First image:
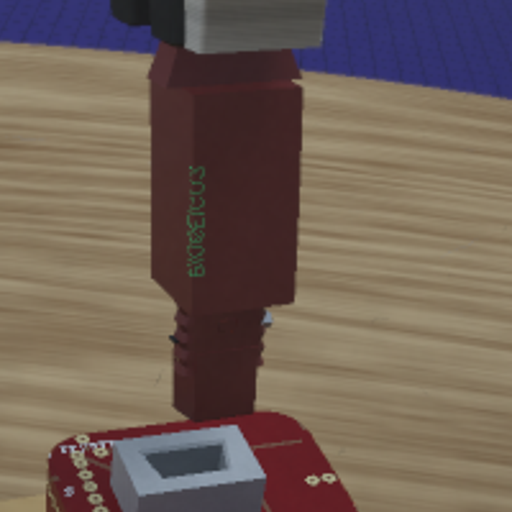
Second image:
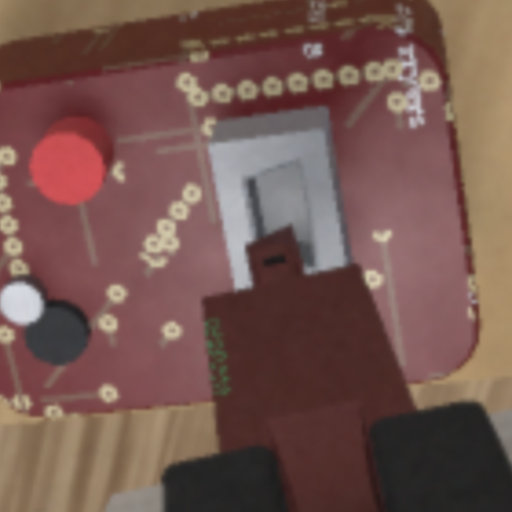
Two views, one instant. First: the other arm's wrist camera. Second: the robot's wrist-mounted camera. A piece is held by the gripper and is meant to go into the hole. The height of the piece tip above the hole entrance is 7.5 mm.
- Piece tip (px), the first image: (216, 410)
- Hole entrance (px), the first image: (189, 458)
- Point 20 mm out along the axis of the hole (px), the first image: (204, 331)
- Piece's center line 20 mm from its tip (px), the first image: (222, 264)
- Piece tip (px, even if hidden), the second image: (277, 278)
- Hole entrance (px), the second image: (279, 220)
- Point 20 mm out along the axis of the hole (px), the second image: (261, 306)
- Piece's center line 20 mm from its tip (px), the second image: (300, 370)
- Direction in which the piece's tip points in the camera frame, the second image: [0.00, -0.32, 0.95]
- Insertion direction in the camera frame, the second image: [0.17, -0.36, 0.92]
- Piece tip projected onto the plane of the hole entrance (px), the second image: (283, 247)
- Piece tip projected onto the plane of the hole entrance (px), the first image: (210, 456)
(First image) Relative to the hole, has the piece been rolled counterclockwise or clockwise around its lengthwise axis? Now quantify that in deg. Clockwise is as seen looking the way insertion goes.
Counterclockwise, 2.4°
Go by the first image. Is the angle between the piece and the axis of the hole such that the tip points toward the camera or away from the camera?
Toward
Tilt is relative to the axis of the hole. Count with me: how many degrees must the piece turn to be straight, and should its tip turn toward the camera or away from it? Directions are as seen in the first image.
9.1 degrees, away from the camera.
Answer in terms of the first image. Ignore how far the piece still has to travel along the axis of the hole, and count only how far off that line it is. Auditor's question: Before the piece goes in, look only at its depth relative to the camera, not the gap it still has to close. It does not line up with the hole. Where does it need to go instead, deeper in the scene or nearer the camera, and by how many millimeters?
Nearer the camera, 1.1 mm
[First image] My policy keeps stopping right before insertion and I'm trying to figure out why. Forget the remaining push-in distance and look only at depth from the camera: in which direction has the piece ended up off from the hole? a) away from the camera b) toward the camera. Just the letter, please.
a
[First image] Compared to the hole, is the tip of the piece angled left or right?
Right.
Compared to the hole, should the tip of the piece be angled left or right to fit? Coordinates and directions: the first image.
Left.
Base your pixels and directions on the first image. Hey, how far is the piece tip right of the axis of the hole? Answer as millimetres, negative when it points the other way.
+2.7
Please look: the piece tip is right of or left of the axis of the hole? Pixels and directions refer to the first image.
Right
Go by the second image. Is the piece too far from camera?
Yes
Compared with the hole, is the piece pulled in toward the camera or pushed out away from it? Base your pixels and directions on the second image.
Pushed out
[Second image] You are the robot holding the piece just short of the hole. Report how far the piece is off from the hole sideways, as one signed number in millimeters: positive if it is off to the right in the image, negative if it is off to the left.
+0.9 mm
